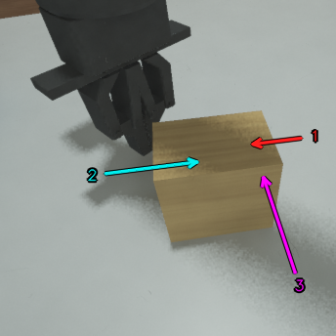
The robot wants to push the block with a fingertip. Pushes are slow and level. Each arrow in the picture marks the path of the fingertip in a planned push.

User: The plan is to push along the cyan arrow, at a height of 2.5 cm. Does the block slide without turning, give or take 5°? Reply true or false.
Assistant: false
